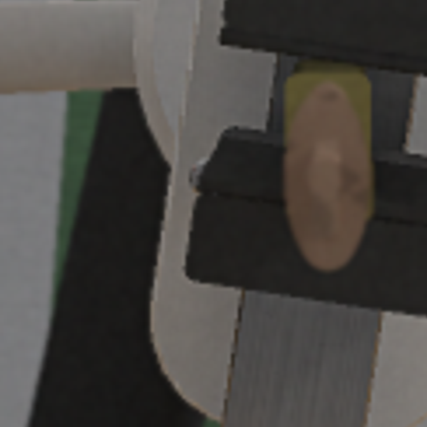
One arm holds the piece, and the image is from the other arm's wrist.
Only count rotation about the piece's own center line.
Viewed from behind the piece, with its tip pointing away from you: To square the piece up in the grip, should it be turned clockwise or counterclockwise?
counterclockwise
